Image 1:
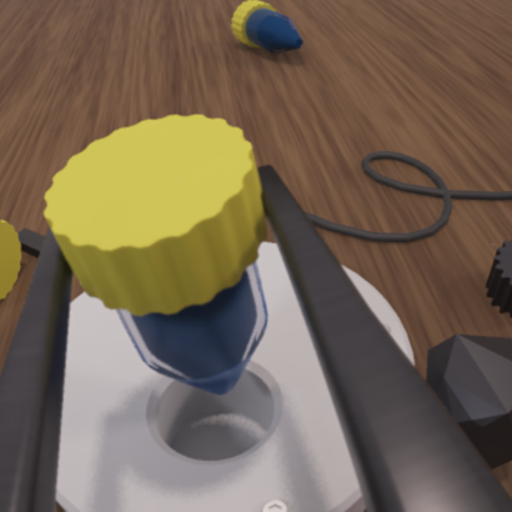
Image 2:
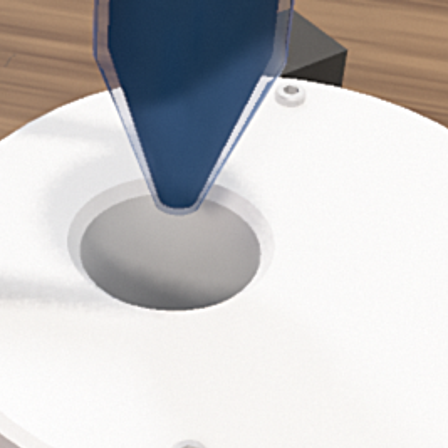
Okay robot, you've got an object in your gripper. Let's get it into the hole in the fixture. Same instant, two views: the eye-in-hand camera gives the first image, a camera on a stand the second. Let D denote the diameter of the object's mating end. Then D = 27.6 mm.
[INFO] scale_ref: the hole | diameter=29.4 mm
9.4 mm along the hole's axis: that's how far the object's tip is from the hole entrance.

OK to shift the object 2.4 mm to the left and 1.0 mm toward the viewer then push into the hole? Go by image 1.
Not yet. Swing the object's tail end 7° to the right, pivoting on its lower end. Then make that move, and guide it straight in.
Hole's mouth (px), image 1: [214, 406]
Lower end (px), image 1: [221, 382]
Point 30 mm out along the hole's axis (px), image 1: [205, 337]
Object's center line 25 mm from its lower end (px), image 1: [199, 322]
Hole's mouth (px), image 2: [170, 240]
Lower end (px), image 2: [177, 203]
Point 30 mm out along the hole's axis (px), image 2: [181, 77]
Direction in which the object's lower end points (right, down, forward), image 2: [-0.01, 0.73, 0.68]
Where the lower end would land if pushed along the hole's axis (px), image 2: [174, 250]
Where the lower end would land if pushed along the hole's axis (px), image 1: [223, 401]
